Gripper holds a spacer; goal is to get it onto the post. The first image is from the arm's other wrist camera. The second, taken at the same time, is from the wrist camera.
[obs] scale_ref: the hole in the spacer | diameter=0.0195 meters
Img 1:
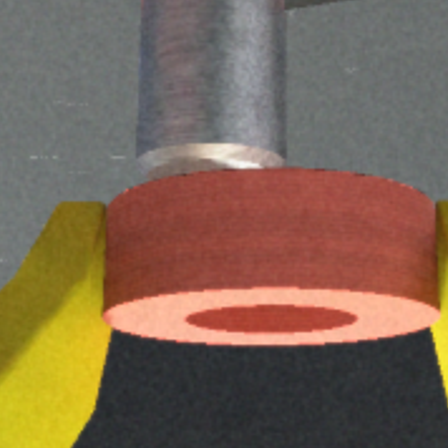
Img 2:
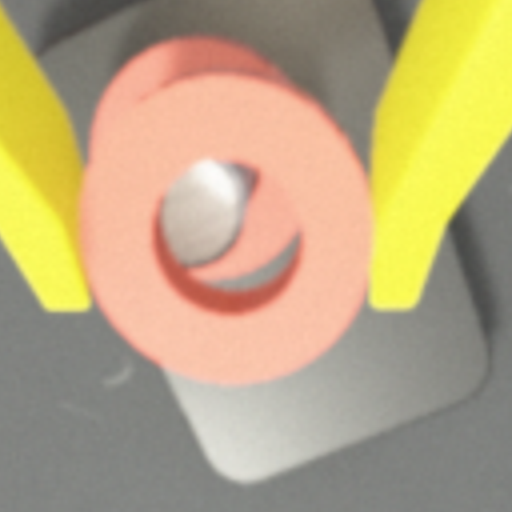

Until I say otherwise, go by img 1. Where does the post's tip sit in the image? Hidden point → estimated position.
(210, 176)
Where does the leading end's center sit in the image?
(270, 211)
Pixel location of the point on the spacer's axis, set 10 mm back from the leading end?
(271, 298)
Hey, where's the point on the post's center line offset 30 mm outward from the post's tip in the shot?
(207, 447)
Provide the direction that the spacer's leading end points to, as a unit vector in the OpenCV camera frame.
[-0.01, -0.92, 0.38]
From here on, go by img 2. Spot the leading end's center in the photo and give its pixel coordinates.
(232, 219)
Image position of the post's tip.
(184, 209)
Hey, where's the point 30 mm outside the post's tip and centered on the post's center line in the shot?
(161, 263)
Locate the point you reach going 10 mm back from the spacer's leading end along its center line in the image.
(228, 236)
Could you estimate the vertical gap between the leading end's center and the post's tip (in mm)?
4.0
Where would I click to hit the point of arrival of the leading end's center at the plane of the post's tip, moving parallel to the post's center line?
(234, 213)
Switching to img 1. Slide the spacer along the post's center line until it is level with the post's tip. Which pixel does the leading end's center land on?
(270, 177)
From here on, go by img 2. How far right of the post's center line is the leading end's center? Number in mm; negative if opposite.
7.0
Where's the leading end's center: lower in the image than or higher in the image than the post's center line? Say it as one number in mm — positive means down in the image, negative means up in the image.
0.6
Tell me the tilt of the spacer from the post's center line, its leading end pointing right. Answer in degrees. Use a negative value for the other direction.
0
